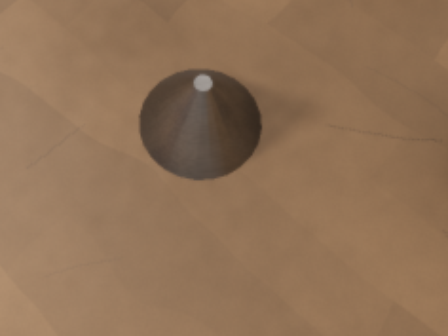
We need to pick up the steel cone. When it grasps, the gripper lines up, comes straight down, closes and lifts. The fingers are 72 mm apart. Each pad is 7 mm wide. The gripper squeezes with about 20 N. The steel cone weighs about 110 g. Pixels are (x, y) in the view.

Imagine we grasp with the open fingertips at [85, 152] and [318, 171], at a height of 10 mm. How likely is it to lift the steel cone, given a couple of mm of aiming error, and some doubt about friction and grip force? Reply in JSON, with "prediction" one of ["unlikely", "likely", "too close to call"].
{"prediction": "unlikely"}
